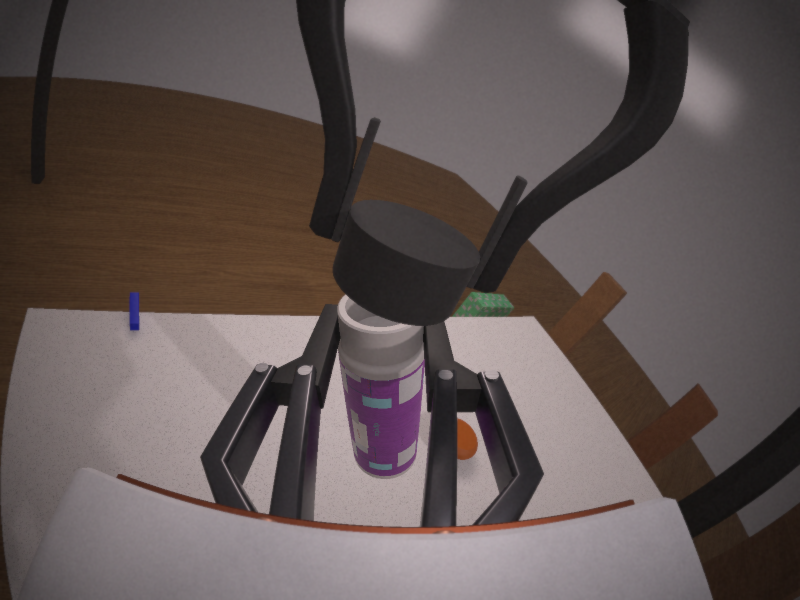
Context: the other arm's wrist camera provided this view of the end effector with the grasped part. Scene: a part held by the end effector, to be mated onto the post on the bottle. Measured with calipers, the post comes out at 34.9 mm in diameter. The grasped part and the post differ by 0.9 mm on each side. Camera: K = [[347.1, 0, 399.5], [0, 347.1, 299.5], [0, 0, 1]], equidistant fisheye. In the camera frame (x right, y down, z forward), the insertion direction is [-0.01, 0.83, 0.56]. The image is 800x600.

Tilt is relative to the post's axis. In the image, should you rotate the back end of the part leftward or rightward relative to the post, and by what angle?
Leftward, 19°

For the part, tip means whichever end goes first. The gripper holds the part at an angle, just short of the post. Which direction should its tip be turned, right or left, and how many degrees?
Right, 19 degrees

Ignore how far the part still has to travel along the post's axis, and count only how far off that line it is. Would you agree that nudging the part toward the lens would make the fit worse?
Yes

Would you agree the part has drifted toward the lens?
Yes

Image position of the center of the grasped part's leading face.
x=394, y=283

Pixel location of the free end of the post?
x=381, y=304

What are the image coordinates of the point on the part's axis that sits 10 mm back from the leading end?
x=405, y=256

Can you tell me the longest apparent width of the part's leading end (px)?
128

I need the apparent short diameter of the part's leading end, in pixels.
63

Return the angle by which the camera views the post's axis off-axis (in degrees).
55

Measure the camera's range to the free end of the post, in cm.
13.8 cm

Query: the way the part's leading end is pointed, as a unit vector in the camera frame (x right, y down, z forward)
[-0.34, 0.79, 0.51]

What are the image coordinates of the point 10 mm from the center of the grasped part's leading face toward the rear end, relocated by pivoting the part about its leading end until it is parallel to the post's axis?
x=394, y=254

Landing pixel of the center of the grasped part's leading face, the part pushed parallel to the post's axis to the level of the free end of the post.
x=394, y=339
